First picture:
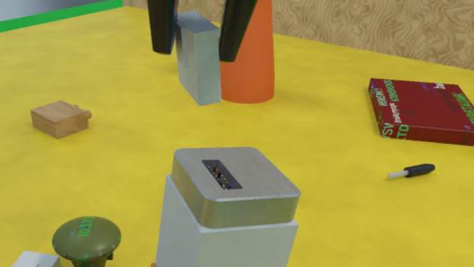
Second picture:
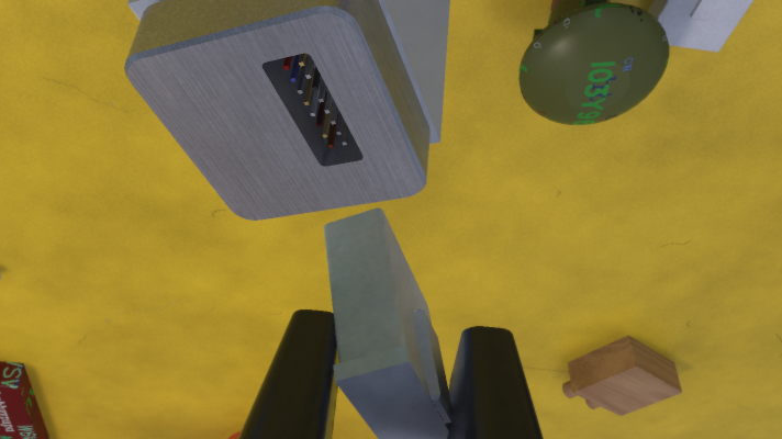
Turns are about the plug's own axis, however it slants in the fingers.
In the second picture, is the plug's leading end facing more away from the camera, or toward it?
Away
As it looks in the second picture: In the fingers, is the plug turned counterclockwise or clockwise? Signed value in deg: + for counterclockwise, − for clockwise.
20.9
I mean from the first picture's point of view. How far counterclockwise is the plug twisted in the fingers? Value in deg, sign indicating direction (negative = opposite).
20.9
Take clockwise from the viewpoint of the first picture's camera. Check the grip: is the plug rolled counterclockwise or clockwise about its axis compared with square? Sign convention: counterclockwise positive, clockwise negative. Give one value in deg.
20.9
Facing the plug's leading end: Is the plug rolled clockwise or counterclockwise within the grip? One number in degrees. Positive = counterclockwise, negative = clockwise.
-20.9
